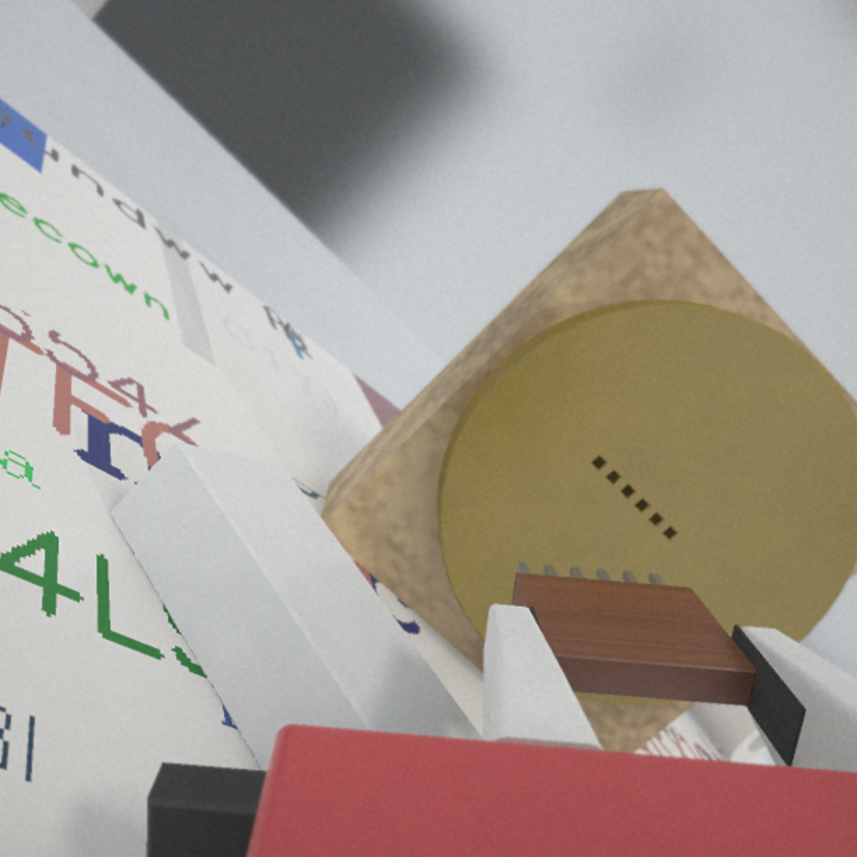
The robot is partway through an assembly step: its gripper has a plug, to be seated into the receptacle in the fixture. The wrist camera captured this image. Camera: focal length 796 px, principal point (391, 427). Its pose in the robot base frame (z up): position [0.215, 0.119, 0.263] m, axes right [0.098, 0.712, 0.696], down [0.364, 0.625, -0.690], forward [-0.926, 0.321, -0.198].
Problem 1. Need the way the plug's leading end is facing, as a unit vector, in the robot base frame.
[-0.99, 0.15, -0.01]
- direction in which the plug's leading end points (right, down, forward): [0.00, -0.26, 0.97]
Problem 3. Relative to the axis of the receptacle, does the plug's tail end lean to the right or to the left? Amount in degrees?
right, 1 degree
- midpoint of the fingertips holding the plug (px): (629, 640)
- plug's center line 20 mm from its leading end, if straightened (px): (614, 623)
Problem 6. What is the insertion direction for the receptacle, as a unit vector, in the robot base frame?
[-0.99, 0.15, 0.00]
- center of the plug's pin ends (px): (587, 571)
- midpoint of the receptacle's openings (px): (635, 498)
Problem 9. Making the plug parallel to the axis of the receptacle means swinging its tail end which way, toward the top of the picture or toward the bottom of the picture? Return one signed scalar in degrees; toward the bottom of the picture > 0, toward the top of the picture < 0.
1
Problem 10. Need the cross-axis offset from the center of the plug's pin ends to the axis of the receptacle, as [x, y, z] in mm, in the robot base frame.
[2.1, 13.8, 14.2]
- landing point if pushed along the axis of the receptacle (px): (551, 500)
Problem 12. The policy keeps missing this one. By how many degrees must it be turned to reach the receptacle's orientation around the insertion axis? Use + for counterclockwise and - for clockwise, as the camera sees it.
-39°
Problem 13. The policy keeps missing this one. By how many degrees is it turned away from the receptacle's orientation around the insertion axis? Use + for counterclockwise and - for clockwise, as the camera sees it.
39°
